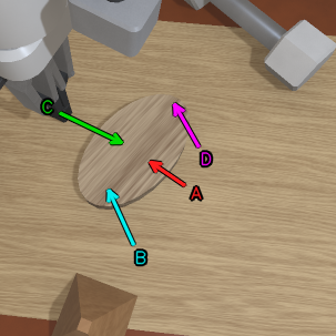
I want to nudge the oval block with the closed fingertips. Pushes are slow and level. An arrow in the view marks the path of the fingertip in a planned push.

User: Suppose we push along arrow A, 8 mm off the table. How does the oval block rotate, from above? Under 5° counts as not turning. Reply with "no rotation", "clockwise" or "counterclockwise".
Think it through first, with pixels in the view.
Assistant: The push goes from (184, 184) to (150, 162).
In the view, it goes mostly left.
The center of mass is at (135, 149).
The push's line passes through the center of mass.
Pushing left, through the center of mass, slides it with almost no turn.
Answer: no rotation
